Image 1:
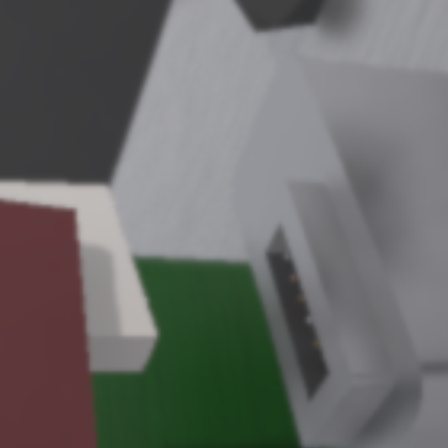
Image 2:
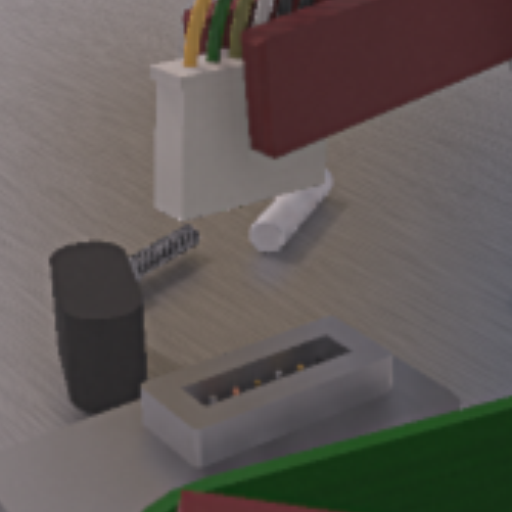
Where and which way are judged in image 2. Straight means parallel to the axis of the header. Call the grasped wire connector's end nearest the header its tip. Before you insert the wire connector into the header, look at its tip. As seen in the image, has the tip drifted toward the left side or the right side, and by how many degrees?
The left side, 3 degrees

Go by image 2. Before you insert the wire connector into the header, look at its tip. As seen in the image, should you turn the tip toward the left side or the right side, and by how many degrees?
The right side, 3 degrees

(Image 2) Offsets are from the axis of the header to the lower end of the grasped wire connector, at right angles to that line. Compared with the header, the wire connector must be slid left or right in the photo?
Right

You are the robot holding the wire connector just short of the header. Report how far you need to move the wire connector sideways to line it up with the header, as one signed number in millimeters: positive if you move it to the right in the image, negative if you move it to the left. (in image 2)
+3.5 mm

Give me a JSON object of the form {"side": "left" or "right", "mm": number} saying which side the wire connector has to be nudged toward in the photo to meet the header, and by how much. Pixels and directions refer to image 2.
{"side": "right", "mm": 3.5}

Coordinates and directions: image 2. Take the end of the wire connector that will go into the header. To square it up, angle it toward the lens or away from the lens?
Away from the lens

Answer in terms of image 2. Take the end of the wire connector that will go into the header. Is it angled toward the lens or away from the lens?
Toward the lens

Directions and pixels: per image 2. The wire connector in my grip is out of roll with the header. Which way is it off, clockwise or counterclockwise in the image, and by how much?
Counterclockwise, by 4°.

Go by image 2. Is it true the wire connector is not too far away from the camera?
No

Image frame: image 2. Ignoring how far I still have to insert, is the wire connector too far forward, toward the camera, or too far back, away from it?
It's too far back.

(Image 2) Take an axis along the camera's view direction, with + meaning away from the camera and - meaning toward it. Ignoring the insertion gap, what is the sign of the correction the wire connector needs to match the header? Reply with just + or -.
-
